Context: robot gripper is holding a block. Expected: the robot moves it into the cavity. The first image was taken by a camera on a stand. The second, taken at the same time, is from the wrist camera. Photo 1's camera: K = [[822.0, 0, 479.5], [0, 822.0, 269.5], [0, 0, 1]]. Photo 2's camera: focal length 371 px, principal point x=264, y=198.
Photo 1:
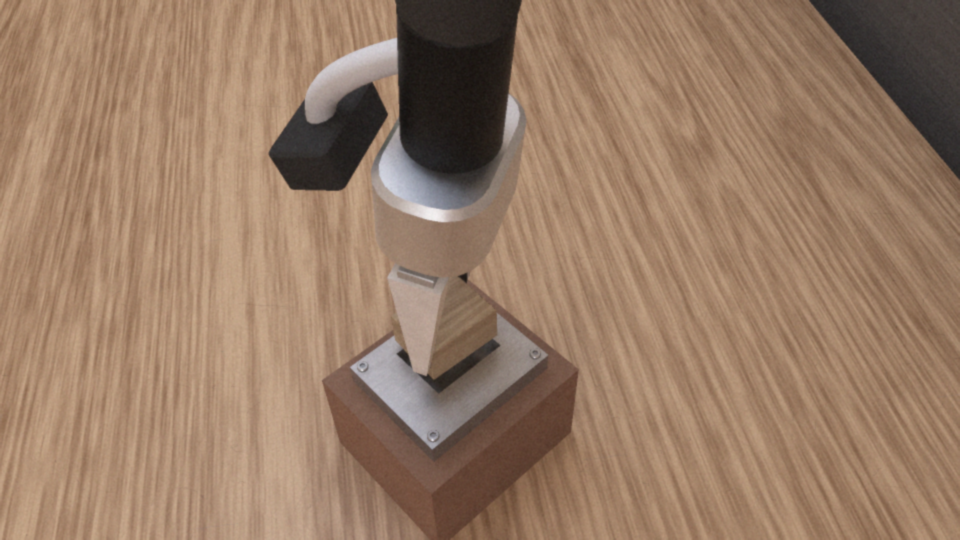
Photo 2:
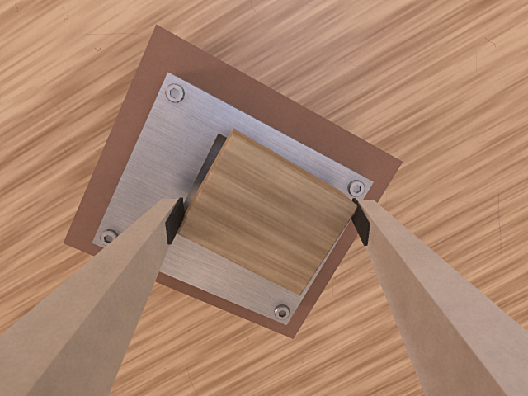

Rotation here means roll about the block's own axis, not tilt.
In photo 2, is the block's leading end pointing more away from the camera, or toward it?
away

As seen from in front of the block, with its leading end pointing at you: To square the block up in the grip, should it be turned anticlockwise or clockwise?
clockwise
